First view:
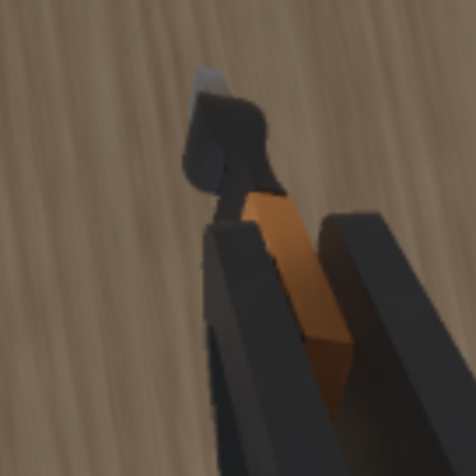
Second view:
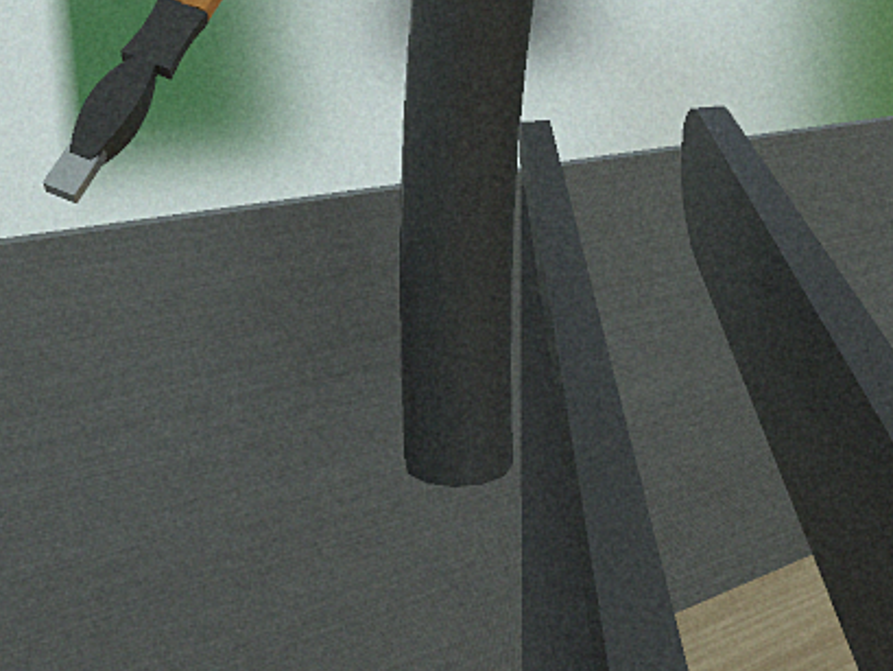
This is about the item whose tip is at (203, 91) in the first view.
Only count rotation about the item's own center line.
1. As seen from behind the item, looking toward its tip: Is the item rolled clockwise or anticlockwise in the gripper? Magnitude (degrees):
15 deg clockwise
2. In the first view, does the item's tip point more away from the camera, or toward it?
Away
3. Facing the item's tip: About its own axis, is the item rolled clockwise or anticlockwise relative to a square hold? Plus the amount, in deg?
15 deg anticlockwise
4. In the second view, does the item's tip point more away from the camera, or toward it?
Toward
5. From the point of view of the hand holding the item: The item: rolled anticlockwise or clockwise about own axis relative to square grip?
Clockwise
